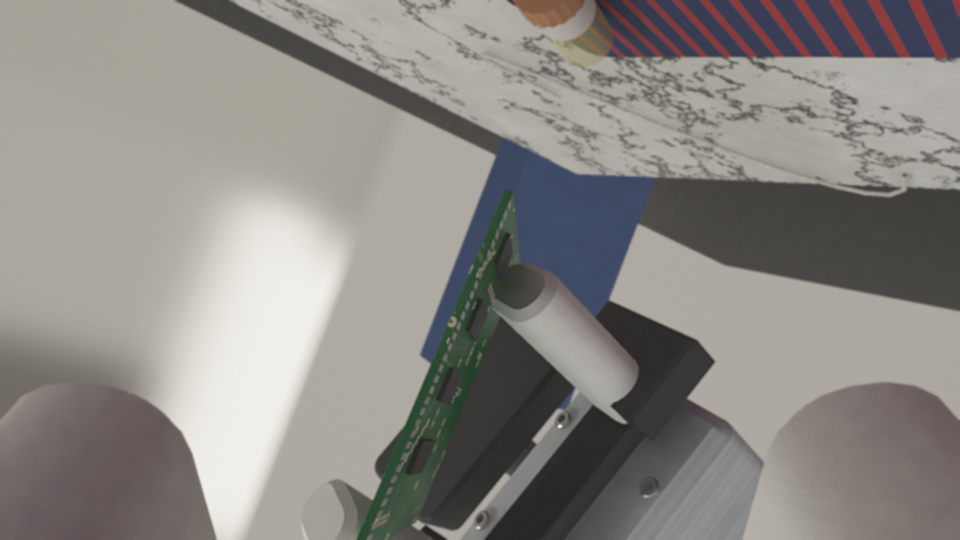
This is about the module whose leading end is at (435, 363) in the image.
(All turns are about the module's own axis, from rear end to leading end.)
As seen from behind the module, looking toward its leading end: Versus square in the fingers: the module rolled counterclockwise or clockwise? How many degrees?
Clockwise, 18°
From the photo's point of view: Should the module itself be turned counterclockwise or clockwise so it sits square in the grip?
Clockwise
